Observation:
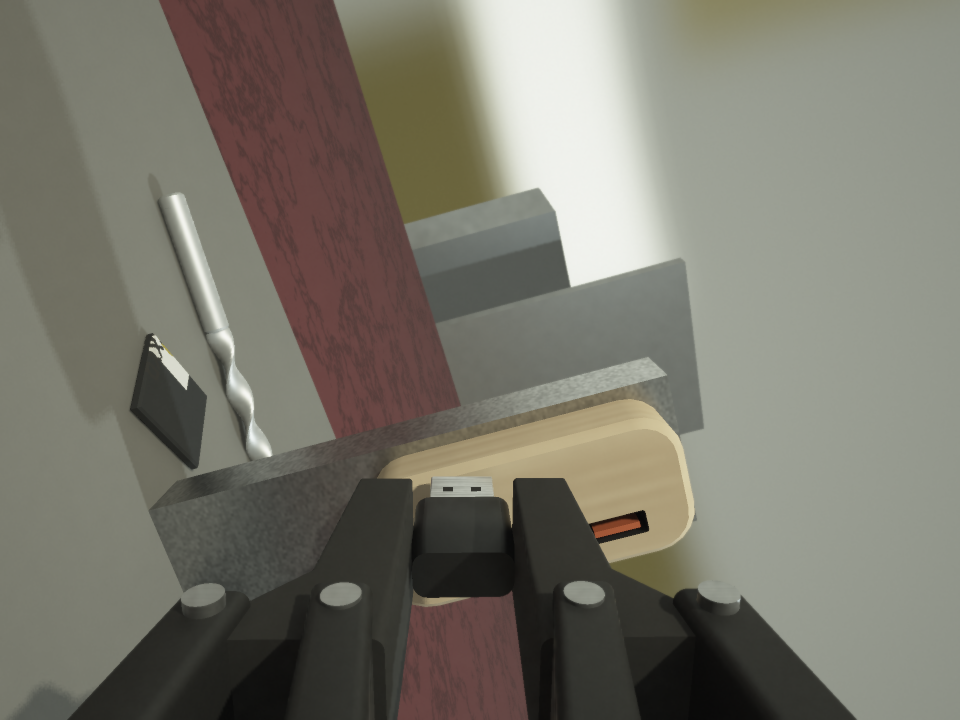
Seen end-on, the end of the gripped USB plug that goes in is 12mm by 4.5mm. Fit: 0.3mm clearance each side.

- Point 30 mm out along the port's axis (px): [658, 618]
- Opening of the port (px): [617, 527]
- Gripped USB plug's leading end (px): [461, 486]
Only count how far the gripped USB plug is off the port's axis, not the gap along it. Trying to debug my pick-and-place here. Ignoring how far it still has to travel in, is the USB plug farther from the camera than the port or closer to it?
Closer
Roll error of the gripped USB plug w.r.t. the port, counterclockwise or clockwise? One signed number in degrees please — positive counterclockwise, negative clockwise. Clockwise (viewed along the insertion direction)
-15
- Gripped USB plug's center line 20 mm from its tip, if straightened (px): [461, 537]
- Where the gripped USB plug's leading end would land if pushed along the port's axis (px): [461, 482]
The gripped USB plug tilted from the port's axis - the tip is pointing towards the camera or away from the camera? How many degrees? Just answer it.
1° towards
